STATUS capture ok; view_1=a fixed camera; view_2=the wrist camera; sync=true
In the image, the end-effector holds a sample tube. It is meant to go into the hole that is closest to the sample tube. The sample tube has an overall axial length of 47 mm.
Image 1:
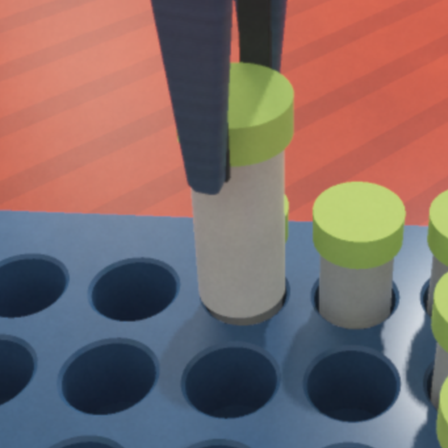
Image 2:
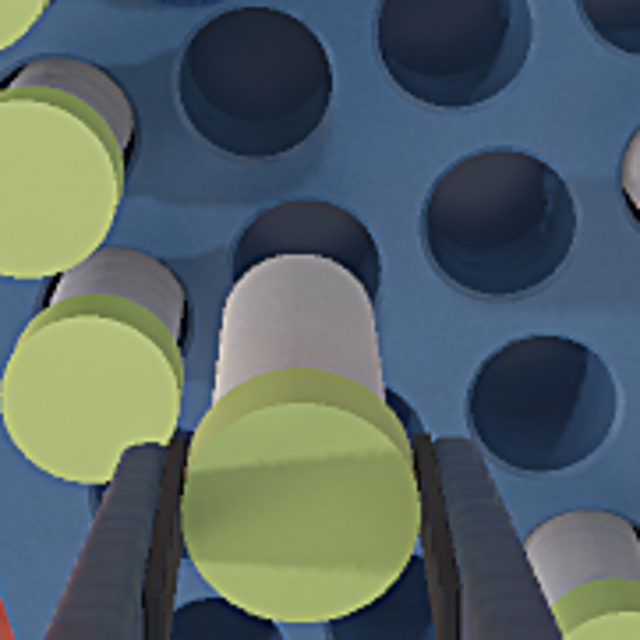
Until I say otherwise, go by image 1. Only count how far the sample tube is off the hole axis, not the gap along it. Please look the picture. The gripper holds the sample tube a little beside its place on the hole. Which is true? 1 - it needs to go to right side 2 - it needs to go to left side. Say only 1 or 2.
2
